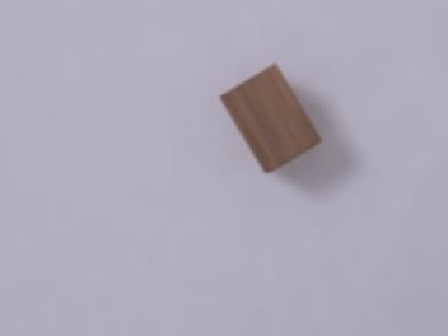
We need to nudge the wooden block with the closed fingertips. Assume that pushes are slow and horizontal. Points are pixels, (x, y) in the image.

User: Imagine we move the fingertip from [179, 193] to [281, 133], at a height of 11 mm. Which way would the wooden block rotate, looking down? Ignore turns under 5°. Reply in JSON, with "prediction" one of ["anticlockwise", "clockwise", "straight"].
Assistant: {"prediction": "anticlockwise"}
